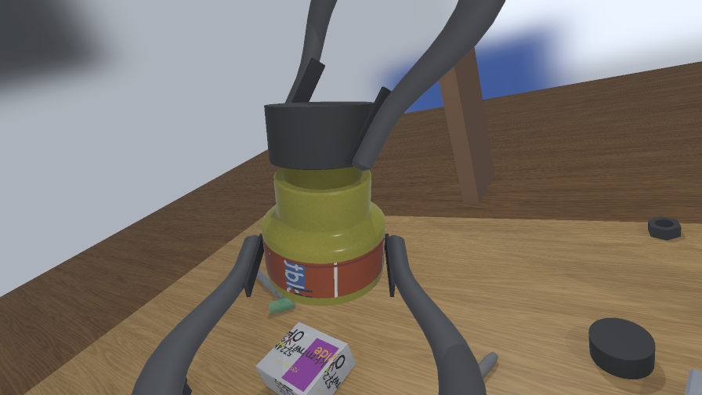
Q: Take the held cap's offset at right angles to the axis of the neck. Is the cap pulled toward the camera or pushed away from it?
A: pushed

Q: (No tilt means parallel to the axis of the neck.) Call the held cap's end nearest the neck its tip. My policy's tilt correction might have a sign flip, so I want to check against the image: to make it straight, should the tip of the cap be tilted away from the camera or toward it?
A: The tip should be tilted away from the camera.

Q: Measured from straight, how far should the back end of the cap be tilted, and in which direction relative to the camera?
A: 9°, toward the camera

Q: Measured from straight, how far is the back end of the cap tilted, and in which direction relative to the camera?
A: 9°, away from the camera
